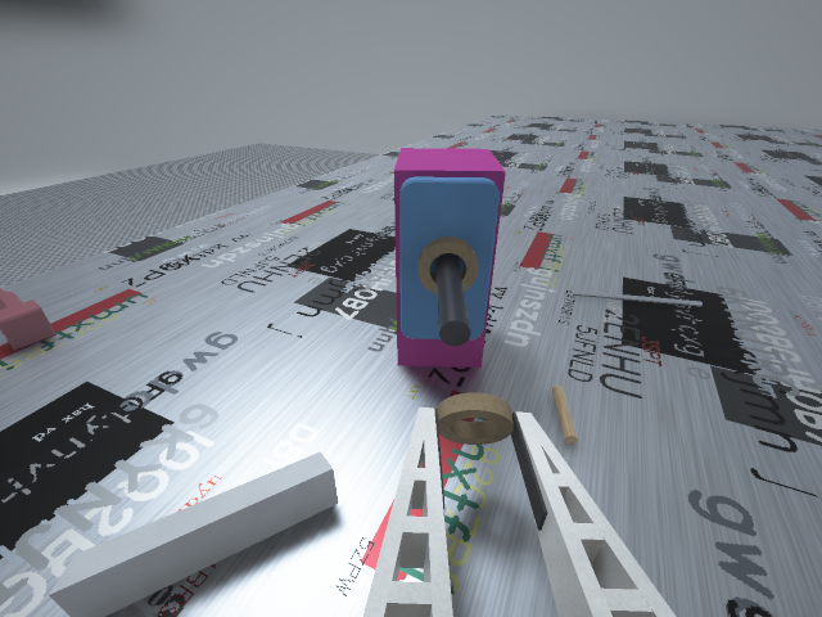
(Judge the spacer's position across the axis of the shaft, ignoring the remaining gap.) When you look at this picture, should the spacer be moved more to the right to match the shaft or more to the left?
left
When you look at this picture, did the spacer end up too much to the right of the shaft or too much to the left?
right
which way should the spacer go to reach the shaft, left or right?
left
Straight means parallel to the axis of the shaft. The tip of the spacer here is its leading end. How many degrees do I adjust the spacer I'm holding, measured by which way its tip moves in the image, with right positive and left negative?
-5°
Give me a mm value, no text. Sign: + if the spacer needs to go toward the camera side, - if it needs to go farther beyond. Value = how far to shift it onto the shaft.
25
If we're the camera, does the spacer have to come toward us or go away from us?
toward us
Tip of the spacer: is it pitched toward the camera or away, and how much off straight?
Toward, 16°
